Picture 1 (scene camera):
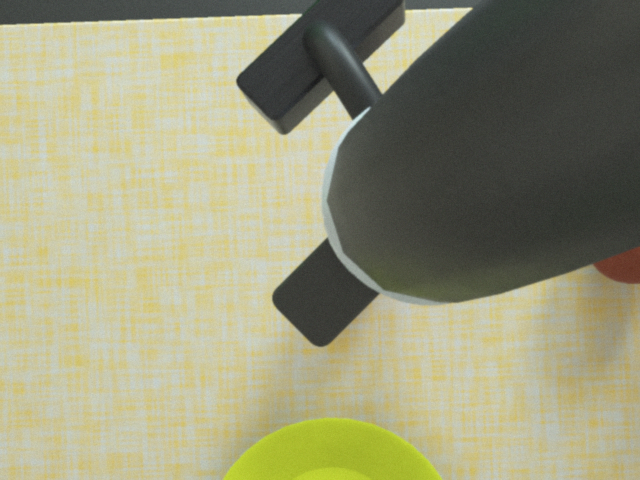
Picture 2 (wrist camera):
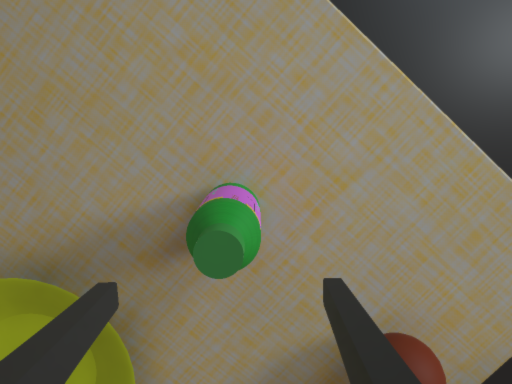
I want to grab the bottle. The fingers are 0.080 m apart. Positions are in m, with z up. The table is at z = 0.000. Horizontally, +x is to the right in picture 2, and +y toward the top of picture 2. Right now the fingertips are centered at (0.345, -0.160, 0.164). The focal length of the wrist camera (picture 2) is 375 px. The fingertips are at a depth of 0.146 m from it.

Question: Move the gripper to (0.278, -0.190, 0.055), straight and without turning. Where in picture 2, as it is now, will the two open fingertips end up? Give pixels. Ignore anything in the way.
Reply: (81, 264) and (197, 262)

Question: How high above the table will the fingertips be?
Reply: 0.055 m

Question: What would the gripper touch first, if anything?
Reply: The bottle
